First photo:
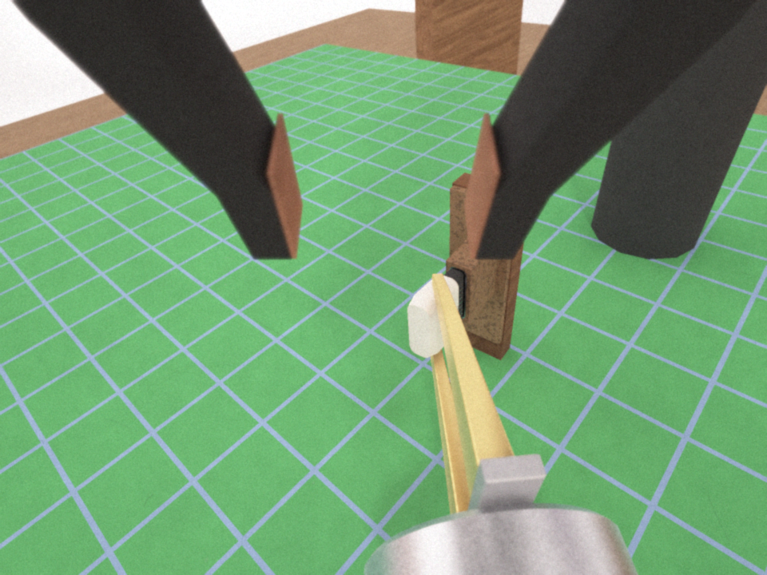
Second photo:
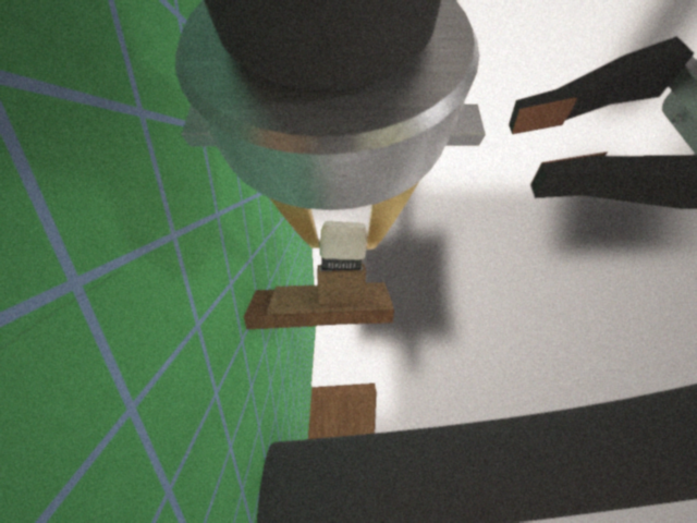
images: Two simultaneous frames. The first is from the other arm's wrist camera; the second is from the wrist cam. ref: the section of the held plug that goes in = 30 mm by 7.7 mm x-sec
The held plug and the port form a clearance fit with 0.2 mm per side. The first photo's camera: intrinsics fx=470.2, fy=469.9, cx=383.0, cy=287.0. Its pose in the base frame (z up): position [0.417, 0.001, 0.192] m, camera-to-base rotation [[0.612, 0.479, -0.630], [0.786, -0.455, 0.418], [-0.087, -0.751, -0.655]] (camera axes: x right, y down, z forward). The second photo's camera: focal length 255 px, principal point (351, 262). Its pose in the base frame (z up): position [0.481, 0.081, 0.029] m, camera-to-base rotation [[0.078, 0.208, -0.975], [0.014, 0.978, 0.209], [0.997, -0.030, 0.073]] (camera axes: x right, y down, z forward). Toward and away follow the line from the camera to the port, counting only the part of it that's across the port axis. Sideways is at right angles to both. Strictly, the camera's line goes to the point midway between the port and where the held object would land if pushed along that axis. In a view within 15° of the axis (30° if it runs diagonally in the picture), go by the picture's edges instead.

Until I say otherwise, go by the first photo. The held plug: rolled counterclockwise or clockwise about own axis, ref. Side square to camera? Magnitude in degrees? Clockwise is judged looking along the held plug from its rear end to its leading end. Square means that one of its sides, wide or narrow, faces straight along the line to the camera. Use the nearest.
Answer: counterclockwise, 34°
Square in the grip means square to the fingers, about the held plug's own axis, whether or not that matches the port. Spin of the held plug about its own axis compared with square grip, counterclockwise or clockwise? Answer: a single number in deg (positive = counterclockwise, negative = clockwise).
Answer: +8
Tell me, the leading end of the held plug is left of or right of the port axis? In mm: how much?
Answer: right, 0.1 mm
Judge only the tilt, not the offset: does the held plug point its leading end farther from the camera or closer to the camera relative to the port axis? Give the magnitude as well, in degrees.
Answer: farther, 5°
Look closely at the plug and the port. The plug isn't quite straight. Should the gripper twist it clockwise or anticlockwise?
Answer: clockwise
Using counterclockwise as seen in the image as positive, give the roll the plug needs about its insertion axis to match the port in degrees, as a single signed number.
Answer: -3
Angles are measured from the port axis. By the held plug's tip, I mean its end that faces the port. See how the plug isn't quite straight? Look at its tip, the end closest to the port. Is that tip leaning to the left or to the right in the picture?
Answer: Right
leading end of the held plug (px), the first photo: (456, 295)
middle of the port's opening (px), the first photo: (457, 293)
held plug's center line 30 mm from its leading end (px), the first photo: (421, 329)
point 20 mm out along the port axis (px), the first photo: (435, 318)
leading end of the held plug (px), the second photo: (340, 265)
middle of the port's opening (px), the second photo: (341, 267)
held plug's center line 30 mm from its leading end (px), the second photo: (344, 227)
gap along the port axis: 1.6 mm
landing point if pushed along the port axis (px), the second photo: (340, 267)
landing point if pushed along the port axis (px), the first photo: (457, 293)
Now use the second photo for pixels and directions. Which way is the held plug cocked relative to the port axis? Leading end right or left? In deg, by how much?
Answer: left, 5°
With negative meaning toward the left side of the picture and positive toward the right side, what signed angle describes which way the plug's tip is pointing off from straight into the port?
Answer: -5°
